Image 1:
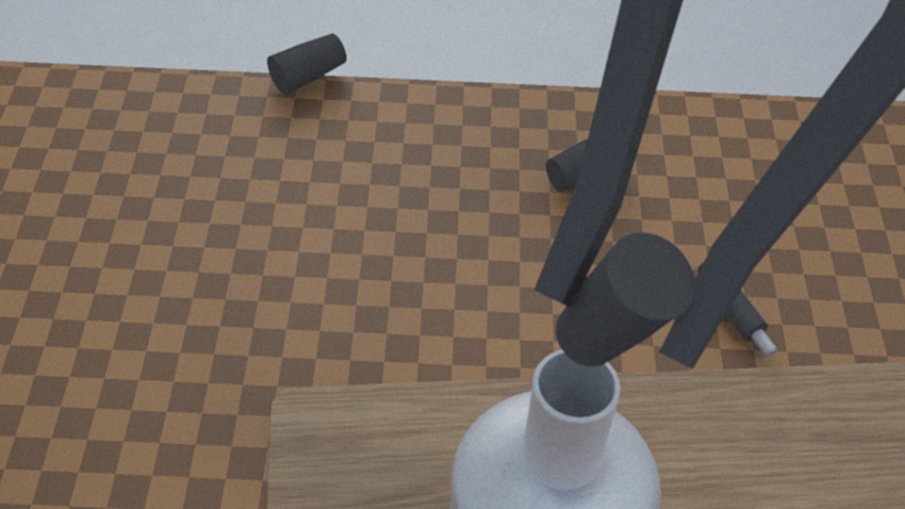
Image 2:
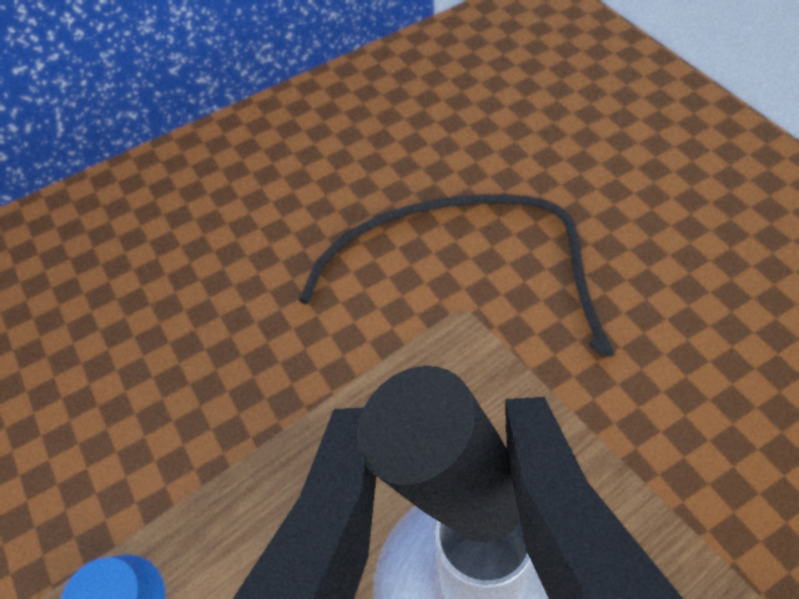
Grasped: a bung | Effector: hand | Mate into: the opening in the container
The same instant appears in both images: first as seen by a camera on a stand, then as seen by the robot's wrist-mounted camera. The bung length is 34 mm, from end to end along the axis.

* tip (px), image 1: (587, 334)
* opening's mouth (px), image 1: (576, 383)
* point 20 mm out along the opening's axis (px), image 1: (586, 337)
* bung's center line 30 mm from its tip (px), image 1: (642, 283)
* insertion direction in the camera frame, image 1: [-0.03, 0.63, 0.78]
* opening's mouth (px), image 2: (484, 533)
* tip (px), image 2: (486, 500)
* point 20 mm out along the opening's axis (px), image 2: (485, 501)
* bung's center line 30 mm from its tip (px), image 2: (424, 433)
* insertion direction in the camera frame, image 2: [0.08, 0.57, 0.82]
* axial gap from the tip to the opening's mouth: 21.0 mm
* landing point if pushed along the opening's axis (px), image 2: (484, 533)
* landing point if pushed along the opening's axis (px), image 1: (576, 383)

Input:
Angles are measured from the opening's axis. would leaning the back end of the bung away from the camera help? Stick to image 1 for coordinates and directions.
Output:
yes

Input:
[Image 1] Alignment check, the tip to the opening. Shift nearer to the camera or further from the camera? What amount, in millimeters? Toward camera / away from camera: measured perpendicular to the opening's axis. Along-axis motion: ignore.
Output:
nearer, 0.1 mm

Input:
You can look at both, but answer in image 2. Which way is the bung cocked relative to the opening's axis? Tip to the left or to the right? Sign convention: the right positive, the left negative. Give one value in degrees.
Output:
20

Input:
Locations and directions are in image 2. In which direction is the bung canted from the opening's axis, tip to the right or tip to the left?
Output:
right

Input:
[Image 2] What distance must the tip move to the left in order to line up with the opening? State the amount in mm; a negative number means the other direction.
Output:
0.1
